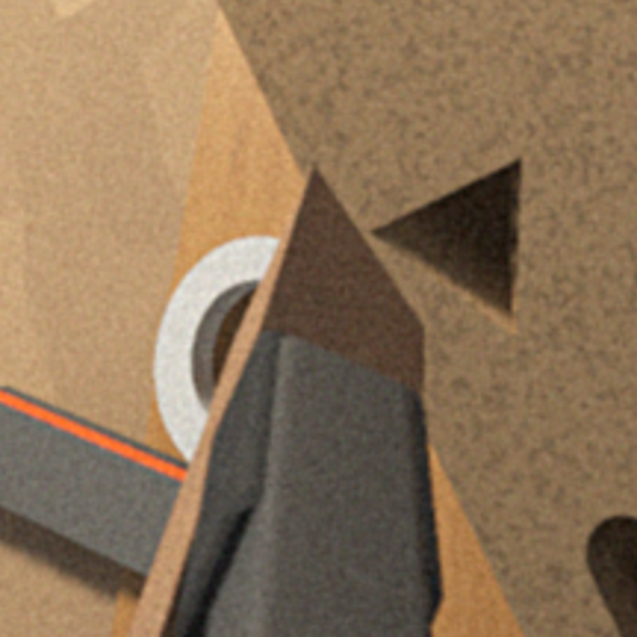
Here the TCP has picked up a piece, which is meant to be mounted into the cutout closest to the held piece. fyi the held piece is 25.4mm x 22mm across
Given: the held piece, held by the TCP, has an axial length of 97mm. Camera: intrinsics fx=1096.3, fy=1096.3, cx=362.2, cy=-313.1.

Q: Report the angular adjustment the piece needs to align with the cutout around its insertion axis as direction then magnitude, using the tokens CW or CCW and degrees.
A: CW 39
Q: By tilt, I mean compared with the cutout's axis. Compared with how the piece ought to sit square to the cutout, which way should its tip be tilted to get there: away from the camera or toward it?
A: Toward it
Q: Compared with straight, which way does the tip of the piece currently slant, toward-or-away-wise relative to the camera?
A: Away from the camera
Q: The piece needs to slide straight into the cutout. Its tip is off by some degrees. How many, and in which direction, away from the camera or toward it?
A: 2 degrees, away from the camera.
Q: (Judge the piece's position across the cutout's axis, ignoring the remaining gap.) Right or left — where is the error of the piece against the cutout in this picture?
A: Left
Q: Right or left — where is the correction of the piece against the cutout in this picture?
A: Right
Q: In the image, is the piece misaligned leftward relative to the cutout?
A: Yes
